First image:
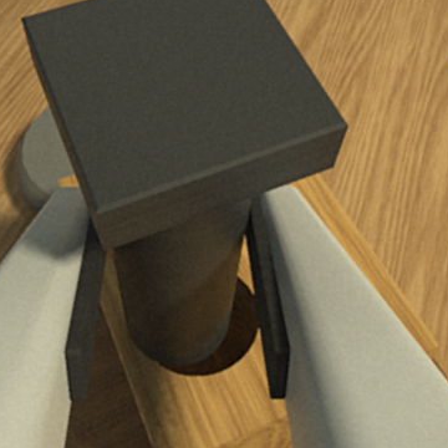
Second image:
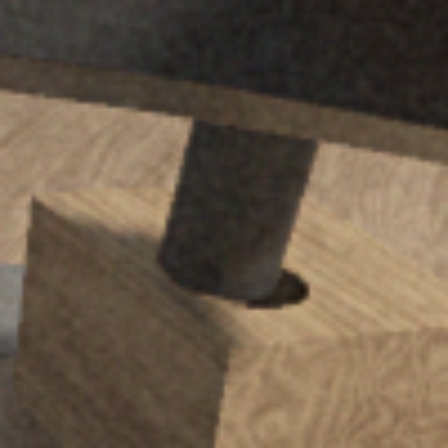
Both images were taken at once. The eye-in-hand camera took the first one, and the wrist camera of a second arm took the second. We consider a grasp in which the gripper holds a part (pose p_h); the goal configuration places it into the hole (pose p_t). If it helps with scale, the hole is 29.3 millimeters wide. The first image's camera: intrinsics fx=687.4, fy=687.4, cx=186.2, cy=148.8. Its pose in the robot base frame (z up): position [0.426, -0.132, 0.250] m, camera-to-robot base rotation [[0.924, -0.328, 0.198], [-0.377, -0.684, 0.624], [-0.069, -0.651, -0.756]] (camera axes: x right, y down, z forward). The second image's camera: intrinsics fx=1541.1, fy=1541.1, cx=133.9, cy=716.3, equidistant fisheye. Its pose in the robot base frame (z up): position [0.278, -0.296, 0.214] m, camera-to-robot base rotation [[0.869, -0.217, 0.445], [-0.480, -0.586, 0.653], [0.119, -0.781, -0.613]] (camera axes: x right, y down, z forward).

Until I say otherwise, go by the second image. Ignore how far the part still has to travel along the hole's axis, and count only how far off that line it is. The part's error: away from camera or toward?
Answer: Toward the camera.
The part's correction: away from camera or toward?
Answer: Away from the camera.
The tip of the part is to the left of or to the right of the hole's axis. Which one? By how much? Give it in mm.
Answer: Left, 5 mm
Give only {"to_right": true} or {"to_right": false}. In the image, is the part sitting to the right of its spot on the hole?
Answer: {"to_right": false}
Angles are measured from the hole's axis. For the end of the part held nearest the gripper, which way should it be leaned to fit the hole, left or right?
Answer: left
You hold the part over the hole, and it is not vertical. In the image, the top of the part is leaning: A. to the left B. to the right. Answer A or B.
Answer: B
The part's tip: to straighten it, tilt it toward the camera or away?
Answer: Toward, by 7°.
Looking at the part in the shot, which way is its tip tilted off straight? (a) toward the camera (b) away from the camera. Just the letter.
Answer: b
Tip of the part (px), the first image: (177, 313)
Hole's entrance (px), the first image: (197, 316)
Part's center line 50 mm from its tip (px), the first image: (176, 215)
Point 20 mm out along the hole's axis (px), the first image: (192, 273)
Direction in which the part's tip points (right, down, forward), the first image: [-0.01, 0.55, 0.84]
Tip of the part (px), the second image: (217, 268)
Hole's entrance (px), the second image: (238, 279)
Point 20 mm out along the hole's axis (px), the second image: (253, 187)
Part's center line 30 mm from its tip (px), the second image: (254, 136)
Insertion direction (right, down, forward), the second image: [-0.12, 0.78, 0.61]
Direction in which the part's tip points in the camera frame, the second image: [-0.21, 0.69, 0.70]
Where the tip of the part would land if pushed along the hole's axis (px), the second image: (215, 278)
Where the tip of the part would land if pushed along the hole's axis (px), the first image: (178, 317)
